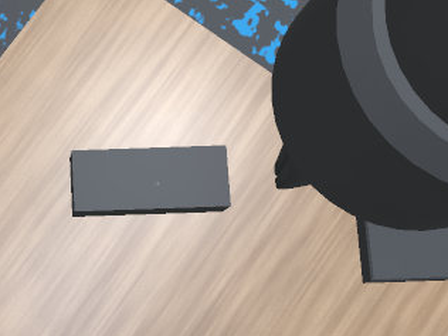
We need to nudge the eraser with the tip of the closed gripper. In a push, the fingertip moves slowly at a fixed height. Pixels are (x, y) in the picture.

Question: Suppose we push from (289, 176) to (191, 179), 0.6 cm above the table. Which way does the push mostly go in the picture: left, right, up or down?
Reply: left

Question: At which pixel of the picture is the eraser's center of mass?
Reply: (148, 181)

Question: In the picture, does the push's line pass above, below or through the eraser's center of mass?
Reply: Through it

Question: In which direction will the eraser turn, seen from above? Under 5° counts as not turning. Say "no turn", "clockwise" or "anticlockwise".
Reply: no turn
